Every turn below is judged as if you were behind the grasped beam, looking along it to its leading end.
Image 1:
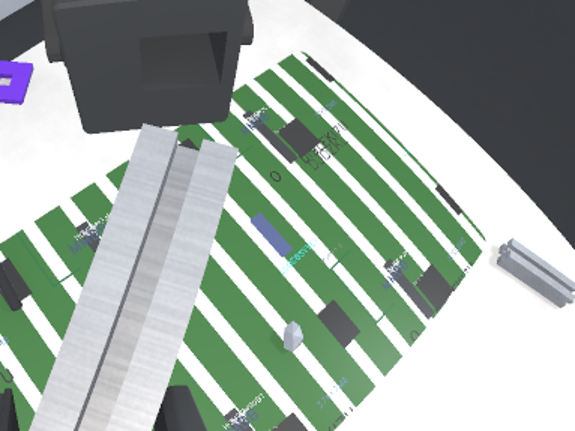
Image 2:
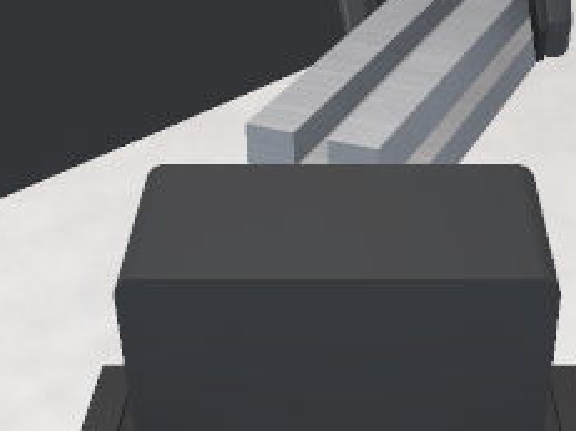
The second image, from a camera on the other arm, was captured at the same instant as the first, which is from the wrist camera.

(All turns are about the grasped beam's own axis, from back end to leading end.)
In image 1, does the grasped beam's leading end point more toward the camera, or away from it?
away
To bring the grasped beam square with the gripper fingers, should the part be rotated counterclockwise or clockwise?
clockwise
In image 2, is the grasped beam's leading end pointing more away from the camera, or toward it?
toward
